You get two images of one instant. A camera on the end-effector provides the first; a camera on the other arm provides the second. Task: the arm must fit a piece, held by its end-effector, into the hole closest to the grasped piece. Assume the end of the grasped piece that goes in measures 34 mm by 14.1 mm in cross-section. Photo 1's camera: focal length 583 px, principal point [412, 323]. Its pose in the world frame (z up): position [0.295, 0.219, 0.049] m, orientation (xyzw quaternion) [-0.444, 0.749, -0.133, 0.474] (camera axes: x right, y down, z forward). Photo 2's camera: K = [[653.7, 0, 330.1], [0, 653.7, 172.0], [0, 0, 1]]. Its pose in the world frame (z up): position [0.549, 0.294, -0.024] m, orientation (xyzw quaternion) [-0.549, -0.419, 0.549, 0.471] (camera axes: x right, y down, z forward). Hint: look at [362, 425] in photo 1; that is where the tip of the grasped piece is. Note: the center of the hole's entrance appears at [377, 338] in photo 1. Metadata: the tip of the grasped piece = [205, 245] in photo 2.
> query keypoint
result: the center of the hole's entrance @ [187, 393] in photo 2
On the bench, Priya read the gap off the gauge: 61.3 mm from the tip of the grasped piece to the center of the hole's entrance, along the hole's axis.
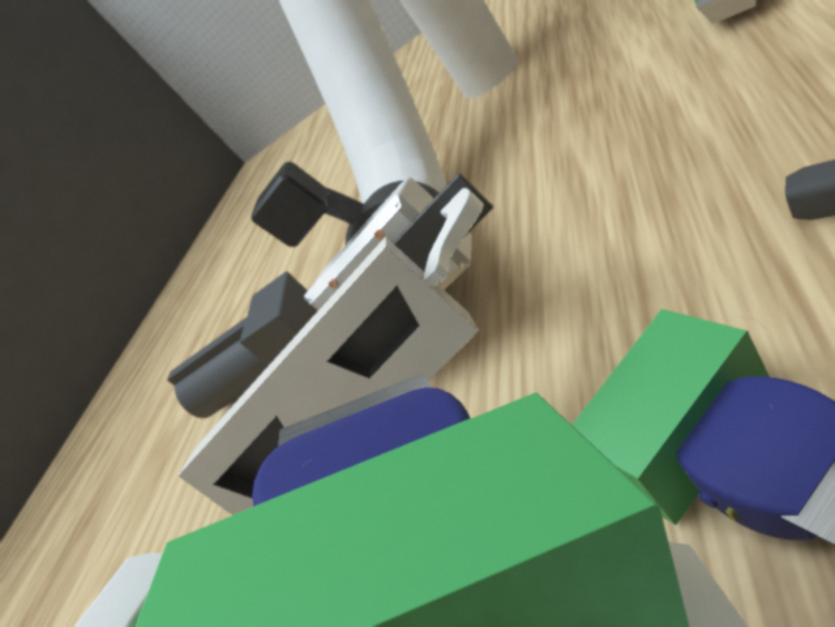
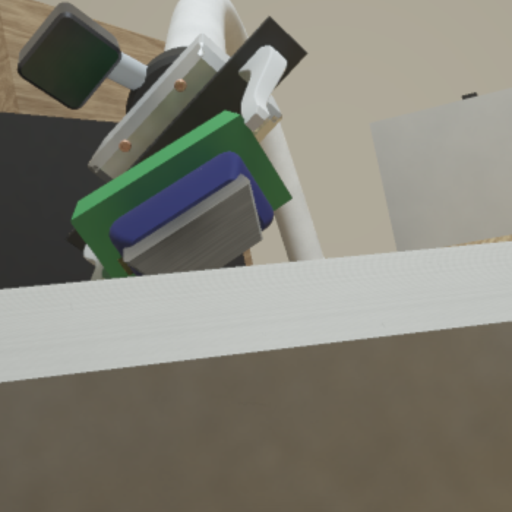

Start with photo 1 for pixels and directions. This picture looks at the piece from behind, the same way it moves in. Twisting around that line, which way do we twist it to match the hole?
Counterclockwise.

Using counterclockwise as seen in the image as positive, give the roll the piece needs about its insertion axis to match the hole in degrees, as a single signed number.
28

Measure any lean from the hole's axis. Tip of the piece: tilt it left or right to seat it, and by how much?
Right by 8°

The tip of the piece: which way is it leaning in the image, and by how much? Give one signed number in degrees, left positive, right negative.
8°

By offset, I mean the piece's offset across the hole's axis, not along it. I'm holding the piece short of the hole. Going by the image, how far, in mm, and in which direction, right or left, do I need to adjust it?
2.4 mm, right

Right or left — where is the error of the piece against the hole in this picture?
Left

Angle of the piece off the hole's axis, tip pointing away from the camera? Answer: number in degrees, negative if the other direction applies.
+1

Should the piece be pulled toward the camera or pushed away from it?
pulled

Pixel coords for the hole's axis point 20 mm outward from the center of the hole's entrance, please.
[376, 357]

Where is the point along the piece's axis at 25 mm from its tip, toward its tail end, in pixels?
[375, 480]

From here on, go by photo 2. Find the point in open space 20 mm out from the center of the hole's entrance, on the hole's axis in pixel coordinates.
[188, 329]

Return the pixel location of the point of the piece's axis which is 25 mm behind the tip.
[194, 223]

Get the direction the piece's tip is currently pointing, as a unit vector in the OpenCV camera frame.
[0.30, 0.13, -0.95]

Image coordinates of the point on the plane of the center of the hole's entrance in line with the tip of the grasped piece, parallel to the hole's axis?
[213, 388]

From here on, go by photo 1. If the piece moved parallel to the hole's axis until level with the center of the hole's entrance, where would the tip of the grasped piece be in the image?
[370, 345]

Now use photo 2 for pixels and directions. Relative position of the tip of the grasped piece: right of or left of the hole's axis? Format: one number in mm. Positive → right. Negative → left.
+3.6
